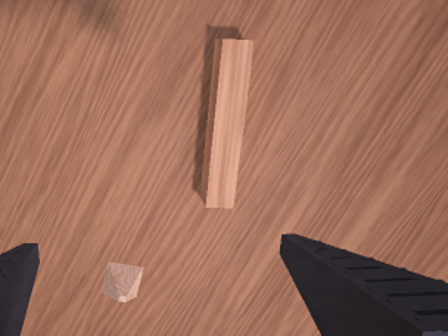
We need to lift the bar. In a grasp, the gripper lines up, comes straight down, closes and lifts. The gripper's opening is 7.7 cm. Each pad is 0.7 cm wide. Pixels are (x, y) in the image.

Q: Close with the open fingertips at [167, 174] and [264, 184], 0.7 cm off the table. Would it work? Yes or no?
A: Yes
